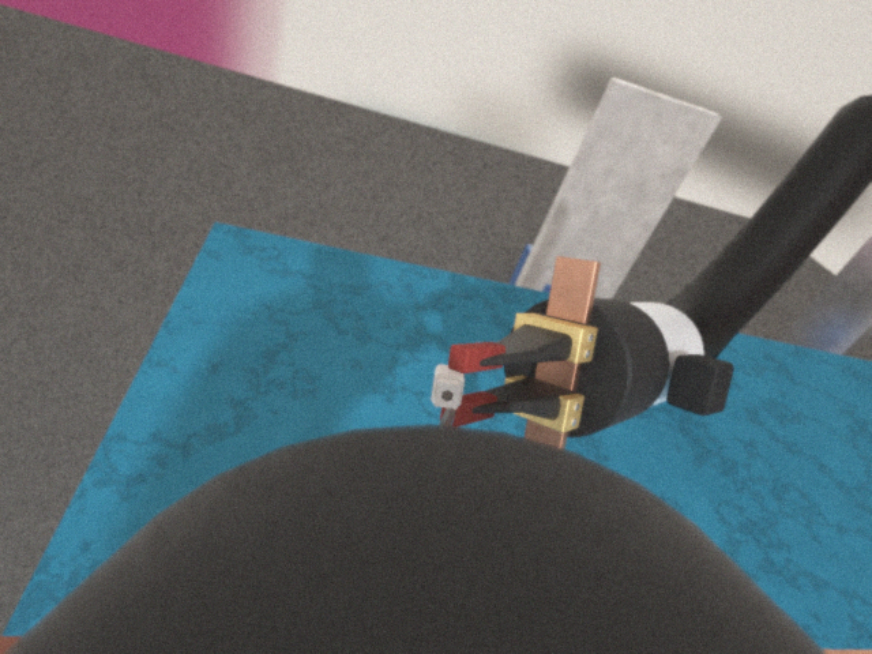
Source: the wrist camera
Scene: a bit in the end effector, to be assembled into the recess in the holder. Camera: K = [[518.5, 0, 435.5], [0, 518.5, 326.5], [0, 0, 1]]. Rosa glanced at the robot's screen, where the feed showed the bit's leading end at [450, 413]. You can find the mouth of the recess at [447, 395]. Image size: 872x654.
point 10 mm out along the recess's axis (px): [446, 403]
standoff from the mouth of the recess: 6 mm
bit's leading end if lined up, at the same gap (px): [446, 400]
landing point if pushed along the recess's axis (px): [450, 407]
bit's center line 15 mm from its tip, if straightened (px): [449, 427]
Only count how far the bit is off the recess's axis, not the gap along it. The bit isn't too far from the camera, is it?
Yes, it is.
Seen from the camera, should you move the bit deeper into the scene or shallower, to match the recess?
Shallower
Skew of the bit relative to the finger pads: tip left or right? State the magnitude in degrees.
right, 7°
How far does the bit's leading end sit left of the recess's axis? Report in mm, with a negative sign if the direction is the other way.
-2
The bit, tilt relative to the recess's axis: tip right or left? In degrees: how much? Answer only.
right, 5°
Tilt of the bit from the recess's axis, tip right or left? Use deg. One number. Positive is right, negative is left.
5
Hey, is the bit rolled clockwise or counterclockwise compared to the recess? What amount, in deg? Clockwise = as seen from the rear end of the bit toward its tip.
Unclear from this view: somewhere between 17° clockwise and 12° counterclockwise. I'd look again from closer, or from another side.
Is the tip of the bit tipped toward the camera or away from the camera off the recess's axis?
away
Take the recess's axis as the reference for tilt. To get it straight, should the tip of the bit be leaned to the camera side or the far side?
Lean it 5° to the camera side.
